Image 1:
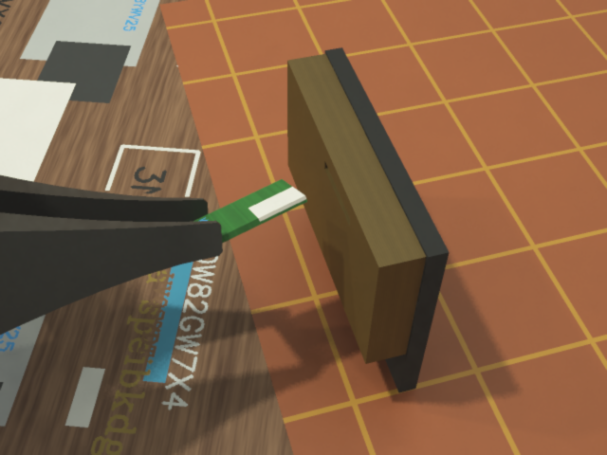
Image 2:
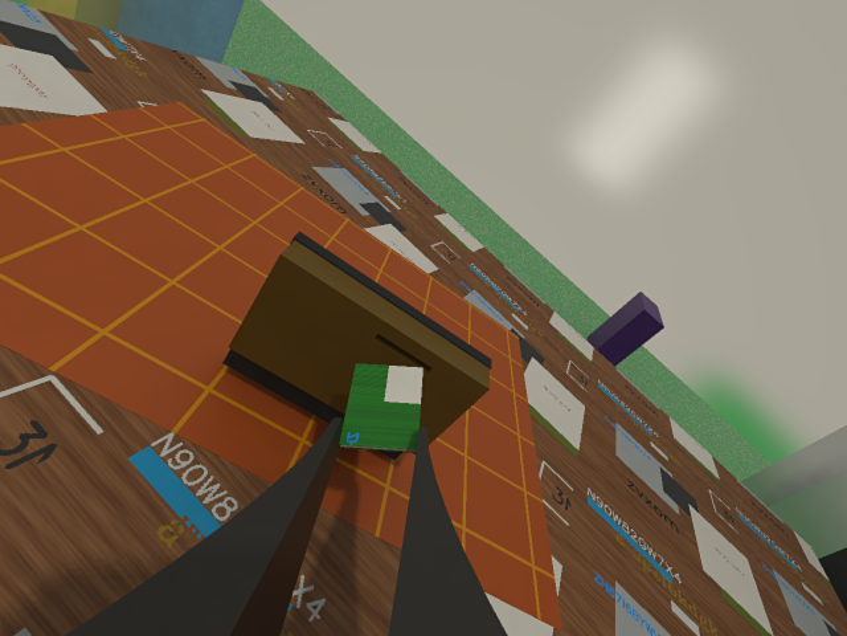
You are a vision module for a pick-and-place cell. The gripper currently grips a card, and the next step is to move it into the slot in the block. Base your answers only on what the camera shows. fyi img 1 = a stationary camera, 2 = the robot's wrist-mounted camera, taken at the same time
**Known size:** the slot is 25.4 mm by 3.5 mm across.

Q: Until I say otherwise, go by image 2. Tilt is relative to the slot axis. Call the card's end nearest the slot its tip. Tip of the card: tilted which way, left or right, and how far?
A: 6° to the left
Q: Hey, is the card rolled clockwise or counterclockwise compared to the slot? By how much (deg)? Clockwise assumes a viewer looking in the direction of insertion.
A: Counterclockwise, 32 deg
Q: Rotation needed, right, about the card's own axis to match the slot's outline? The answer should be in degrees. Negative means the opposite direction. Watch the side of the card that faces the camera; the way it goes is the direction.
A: 32
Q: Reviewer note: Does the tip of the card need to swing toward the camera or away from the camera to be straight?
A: The tip needs to swing 13° away from the camera.
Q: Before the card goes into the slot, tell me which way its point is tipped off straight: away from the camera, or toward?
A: Toward
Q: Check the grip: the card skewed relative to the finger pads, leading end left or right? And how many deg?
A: Left, 3 deg
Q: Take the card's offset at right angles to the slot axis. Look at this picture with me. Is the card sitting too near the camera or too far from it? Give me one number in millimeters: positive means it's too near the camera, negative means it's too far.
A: +2.1 mm
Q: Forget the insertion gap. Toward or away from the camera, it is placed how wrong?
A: Too much toward the camera
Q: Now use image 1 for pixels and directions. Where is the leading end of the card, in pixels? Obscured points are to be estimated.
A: [294, 189]
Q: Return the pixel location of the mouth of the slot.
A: [336, 192]
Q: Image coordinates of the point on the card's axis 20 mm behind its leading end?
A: [236, 217]
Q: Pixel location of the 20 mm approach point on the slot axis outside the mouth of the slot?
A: [274, 205]
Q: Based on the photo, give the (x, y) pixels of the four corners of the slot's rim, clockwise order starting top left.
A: [324, 160], [350, 218], [349, 226], [324, 168]
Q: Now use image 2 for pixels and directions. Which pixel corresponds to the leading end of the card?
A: [389, 367]
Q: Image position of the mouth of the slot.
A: [403, 354]
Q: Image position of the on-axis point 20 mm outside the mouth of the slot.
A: [394, 387]
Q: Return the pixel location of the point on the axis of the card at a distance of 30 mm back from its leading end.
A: [379, 443]
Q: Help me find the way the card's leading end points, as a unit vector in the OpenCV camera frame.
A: [0.05, -0.70, 0.71]
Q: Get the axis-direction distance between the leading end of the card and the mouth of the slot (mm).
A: 12.5 mm
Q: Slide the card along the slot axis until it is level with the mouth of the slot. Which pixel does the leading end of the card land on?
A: [395, 347]
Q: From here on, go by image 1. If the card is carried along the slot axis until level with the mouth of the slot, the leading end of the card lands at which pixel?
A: [332, 181]
